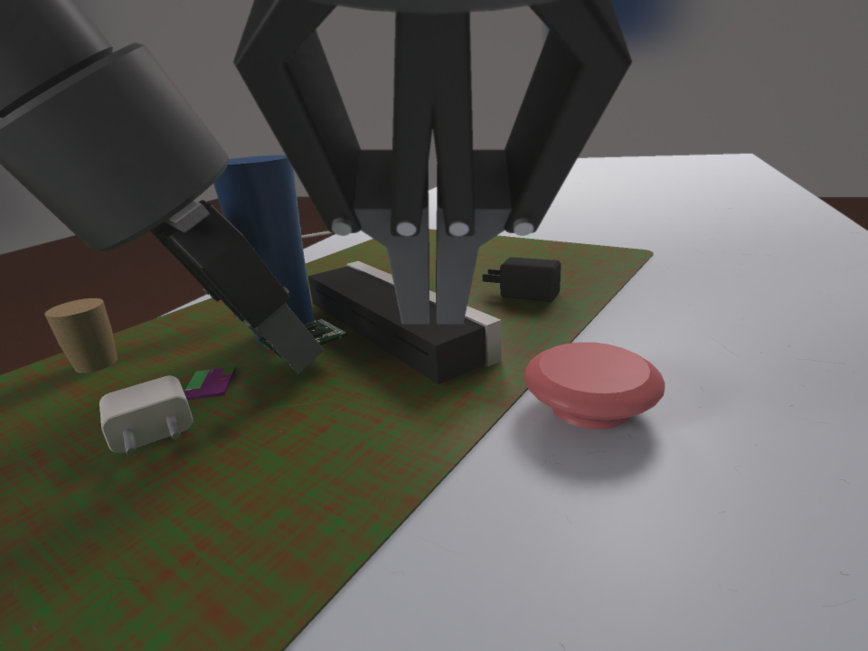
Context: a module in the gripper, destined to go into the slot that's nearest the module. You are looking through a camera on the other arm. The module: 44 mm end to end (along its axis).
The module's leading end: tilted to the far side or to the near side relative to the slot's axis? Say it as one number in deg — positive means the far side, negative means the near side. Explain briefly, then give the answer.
If it were straight, the module would be seen about 69° from end-on
It's seen about 67° from end-on
Its tail end leans 69 - 67 = 2° to the near side, so its leading end points to the far side
Answer: 2

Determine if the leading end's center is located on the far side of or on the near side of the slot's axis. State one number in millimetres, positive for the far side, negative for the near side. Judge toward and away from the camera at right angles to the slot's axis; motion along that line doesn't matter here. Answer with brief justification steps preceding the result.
Leading end at (334, 326), slot at (362, 317)
Gap along the axis ≈ 21.3 mm
Pushed straight in, it lands at (363, 317)
Its miss has a component of 0.5 px to the near side
Scale that way ≈ 0.6 px/mm
Offset = 0.5 / 0.6 = 0.8 mm
Answer: -0.8

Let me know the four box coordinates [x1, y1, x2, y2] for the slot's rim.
[349, 308, 376, 326]

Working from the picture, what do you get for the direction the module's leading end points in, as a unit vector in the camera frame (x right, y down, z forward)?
[0.78, -0.30, 0.55]

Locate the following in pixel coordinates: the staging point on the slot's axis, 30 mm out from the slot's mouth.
(321, 330)

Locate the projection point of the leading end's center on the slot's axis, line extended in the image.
(333, 326)

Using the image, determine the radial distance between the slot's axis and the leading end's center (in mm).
1.0 mm
